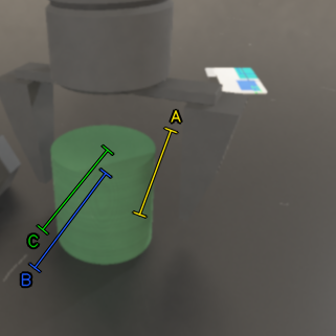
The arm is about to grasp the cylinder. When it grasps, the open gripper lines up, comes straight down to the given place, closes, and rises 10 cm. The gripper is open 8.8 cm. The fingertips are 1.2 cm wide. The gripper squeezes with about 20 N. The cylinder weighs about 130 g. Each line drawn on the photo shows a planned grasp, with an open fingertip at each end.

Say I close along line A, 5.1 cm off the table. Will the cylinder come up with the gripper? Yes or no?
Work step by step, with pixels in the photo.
Open fingertips: (139, 214) and (170, 130)
Way in: clear.
The fingers overlap it by 0.6 cm from their tips.
They only catch its edge, so the first finger pushes it aside.
Answer: No
